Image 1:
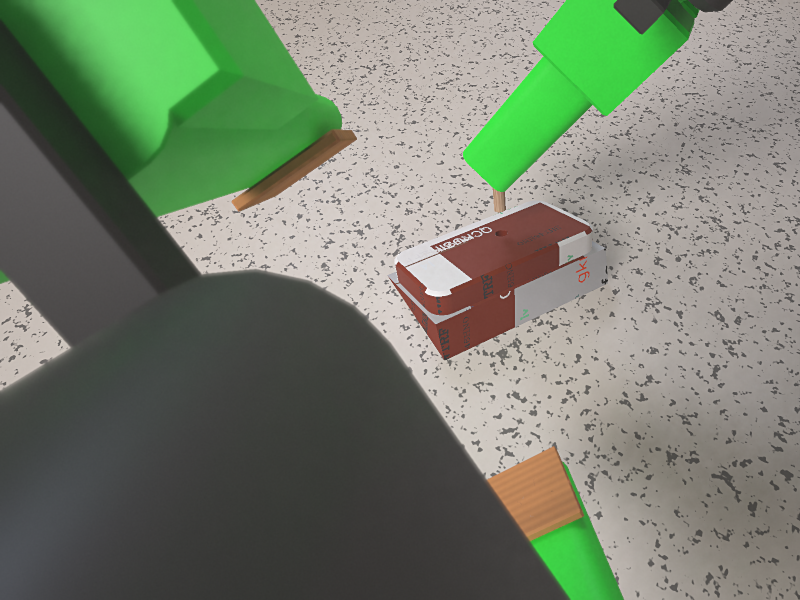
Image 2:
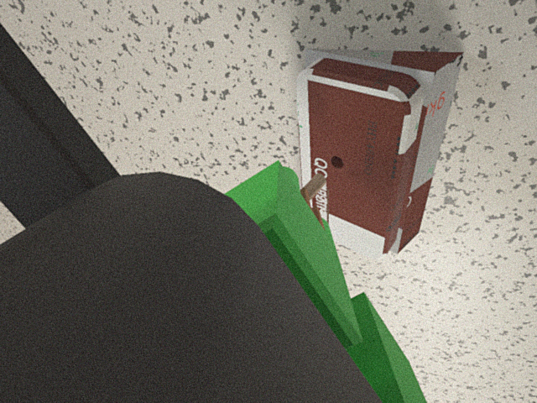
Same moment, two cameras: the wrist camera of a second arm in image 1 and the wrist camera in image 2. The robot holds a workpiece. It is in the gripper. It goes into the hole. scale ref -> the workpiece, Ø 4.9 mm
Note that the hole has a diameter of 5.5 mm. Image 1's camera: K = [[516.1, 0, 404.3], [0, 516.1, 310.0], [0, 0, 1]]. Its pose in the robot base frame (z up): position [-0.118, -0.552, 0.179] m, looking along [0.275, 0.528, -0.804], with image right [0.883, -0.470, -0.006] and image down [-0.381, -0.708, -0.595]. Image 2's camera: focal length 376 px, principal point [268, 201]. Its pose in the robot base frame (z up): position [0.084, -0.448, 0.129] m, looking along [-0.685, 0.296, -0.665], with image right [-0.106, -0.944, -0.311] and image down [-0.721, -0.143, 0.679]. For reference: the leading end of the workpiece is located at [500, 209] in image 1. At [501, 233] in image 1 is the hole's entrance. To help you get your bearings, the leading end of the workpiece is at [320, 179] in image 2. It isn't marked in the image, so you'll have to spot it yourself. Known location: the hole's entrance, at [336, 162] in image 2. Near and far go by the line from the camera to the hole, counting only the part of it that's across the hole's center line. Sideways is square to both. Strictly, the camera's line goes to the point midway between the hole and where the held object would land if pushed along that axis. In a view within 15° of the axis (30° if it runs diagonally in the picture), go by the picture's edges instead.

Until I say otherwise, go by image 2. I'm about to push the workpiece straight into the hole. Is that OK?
Yes. It's lined up and straight, so slide it straight in.

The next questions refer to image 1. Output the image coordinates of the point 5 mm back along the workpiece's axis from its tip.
[499, 198]

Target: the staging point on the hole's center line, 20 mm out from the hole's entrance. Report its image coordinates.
[499, 190]

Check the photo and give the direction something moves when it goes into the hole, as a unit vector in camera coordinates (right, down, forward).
[0.16, 0.80, 0.58]

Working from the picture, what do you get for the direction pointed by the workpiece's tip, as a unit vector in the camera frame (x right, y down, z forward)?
[0.16, 0.80, 0.57]

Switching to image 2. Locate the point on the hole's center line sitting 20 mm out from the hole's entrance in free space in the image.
[307, 193]

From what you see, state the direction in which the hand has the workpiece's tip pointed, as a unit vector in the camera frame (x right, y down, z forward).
[0.62, -0.59, 0.53]

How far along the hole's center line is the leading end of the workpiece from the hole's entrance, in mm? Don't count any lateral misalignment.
11 mm

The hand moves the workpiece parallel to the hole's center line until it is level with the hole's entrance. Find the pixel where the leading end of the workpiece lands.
[336, 162]

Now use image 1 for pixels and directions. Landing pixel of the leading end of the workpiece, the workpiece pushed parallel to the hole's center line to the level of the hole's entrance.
[501, 233]

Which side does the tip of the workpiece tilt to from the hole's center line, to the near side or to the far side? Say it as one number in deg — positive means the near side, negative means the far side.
+1

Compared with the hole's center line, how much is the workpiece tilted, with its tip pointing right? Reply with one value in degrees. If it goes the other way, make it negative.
0
